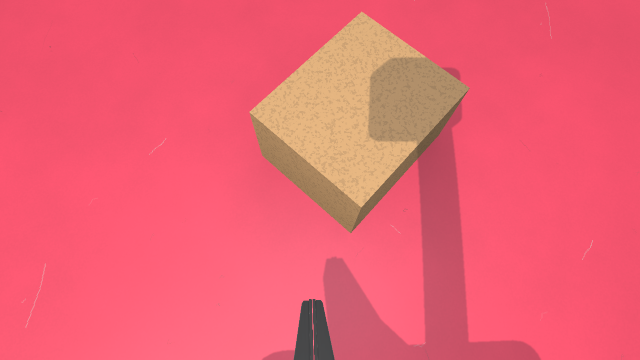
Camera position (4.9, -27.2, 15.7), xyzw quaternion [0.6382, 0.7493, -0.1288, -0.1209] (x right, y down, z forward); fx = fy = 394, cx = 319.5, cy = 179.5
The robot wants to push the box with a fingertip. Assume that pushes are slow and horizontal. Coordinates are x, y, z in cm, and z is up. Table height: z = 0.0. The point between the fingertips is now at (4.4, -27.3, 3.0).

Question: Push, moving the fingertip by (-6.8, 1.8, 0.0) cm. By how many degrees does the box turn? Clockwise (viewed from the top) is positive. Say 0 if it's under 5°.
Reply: -28

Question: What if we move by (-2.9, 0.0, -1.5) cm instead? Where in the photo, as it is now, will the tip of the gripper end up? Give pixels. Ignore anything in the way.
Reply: (325, 227)

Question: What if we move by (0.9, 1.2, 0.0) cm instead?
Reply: (348, 346)

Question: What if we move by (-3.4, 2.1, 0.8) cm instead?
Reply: (393, 204)
